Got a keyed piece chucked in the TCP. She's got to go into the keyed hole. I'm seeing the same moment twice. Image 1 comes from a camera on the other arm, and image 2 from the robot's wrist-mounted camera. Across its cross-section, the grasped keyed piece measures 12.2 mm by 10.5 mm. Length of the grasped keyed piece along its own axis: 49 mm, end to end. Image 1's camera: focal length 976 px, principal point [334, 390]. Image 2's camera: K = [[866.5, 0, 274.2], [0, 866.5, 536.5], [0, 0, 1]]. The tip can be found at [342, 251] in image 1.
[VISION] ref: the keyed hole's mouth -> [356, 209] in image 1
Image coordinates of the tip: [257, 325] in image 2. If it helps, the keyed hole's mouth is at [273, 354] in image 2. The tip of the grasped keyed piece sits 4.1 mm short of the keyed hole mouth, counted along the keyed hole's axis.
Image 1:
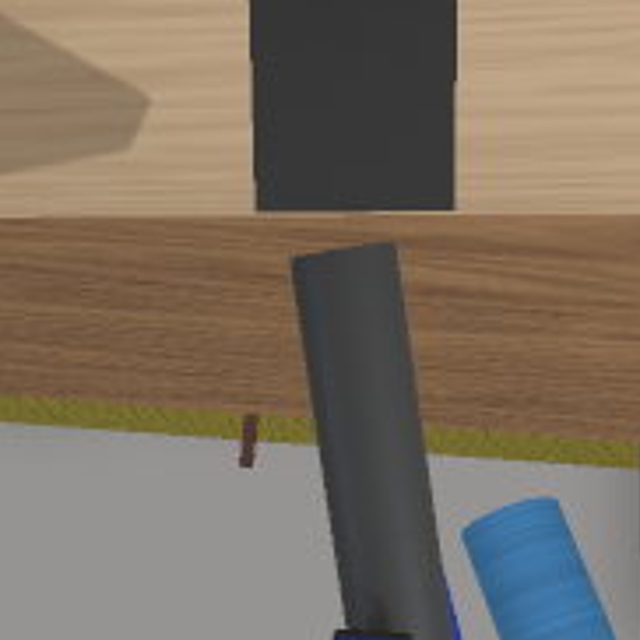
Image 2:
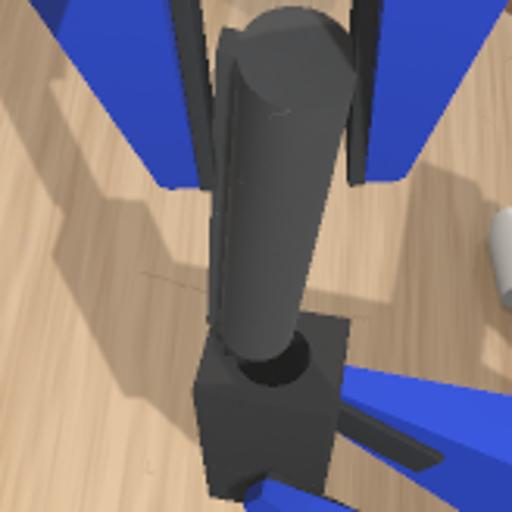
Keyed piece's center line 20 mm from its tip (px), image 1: [372, 453]
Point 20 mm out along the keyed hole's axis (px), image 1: [357, 417]
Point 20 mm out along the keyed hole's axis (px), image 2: [273, 260]
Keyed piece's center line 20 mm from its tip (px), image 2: [269, 247]
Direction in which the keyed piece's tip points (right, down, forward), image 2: [-0.09, 0.22, 0.97]
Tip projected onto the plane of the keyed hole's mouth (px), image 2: [257, 343]
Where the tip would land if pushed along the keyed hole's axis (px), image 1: [341, 208]

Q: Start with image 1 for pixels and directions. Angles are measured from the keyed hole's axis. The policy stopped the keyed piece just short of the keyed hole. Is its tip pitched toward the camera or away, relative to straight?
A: Its tip is pitched away from the camera.

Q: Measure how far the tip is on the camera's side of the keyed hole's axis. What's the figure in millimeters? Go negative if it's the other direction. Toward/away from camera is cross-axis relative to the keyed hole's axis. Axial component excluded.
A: -3

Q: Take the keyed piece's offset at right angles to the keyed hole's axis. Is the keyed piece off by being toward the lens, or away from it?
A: Away from the lens, 3 mm.

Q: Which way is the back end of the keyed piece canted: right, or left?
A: It's canted right.

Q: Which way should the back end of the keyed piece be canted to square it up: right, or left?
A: It should be canted left.

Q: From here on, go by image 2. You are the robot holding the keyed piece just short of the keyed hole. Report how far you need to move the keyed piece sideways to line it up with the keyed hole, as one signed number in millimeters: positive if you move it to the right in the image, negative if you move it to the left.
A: +2 mm
